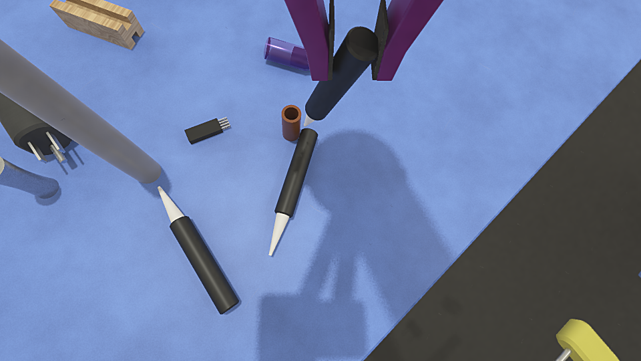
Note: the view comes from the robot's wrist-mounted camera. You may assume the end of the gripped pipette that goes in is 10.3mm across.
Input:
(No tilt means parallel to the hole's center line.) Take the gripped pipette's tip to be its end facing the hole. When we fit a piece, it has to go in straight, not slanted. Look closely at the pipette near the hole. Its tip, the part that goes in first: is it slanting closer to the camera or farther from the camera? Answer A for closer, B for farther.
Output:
B
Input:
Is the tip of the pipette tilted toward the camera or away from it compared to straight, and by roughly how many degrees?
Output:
Away from the camera, 8°
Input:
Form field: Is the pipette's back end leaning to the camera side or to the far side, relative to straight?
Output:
The back end leans 8° to the camera side.
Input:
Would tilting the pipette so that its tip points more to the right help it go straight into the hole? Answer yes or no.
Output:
yes
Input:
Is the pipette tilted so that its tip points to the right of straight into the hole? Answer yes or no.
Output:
no
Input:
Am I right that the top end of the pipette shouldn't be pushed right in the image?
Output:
Yes
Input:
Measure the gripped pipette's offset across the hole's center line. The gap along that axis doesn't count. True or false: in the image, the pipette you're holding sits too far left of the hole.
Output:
False
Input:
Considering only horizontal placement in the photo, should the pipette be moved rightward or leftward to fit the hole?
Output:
It should be moved leftward.
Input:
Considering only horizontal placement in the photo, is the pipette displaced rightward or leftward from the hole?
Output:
It's displaced rightward.
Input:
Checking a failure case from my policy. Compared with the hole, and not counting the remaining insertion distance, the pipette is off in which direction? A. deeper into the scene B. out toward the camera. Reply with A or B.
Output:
B
